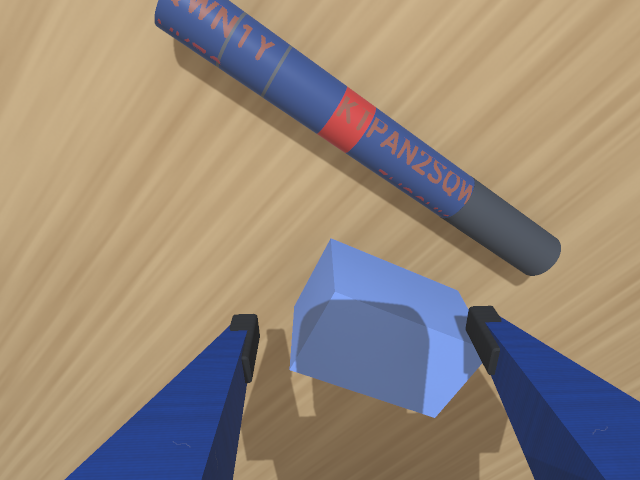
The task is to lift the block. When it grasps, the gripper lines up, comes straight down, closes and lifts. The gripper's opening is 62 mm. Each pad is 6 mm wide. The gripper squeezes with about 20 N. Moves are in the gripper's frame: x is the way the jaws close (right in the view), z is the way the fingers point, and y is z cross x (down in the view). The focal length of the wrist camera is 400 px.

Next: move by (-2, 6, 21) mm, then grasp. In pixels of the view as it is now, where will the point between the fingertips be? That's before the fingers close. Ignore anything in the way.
(350, 296)

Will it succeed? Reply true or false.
false

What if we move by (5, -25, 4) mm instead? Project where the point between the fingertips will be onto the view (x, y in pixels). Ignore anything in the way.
(379, 239)

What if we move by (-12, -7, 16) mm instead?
(319, 273)

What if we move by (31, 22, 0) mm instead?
(456, 371)

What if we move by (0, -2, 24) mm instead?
(355, 274)
